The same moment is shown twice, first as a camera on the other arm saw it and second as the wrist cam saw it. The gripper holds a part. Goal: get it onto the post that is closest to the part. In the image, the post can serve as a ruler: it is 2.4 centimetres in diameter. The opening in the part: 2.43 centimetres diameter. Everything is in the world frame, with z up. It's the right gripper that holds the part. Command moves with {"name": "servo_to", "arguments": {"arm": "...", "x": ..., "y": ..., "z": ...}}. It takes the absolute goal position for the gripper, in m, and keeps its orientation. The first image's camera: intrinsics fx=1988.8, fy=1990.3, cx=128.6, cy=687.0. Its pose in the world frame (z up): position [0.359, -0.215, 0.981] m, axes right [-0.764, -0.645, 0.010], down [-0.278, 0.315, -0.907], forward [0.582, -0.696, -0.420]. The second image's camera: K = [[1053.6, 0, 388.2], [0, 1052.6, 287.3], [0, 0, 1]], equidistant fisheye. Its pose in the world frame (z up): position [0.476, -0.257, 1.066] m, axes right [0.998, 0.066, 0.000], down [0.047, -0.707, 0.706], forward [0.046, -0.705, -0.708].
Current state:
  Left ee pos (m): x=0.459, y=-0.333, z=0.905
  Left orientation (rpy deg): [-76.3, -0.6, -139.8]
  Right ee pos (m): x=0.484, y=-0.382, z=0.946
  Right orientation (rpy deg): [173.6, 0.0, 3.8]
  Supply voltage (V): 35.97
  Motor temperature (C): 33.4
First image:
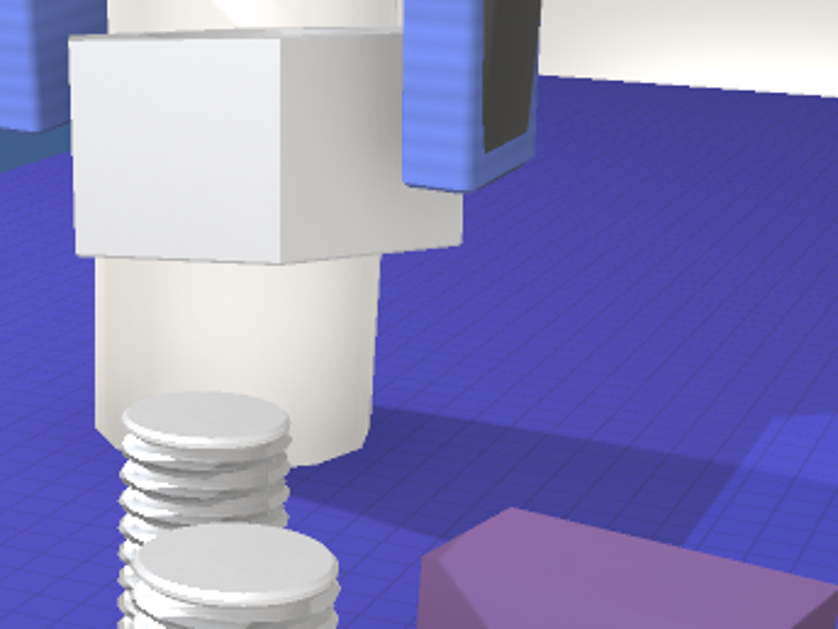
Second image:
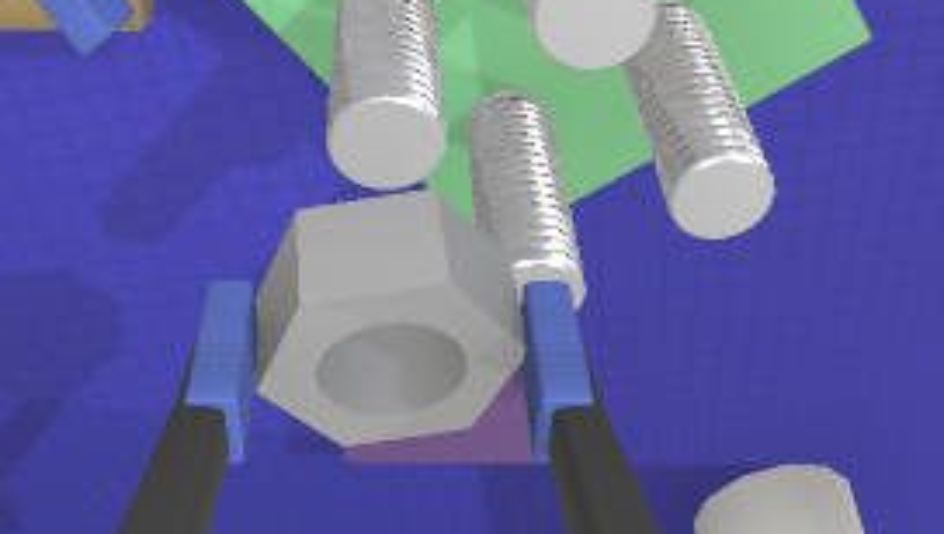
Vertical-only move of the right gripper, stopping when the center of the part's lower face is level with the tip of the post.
{"name": "servo_to", "arguments": {"arm": "right", "x": 0.484, "y": -0.382, "z": 0.911}}
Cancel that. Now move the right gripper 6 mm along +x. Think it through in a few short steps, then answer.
Now at x=0.484, y=-0.382, z=0.946
Move by x=0.006, y=0.000, z=0.000
x: 0.484 + 0.006 = 0.490
y: -0.382 + 0.000 = -0.382
z: 0.946 + 0.000 = 0.946
Answer: {"name": "servo_to", "arguments": {"arm": "right", "x": 0.490, "y": -0.382, "z": 0.946}}
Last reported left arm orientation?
[-76.3, -0.6, -139.8]
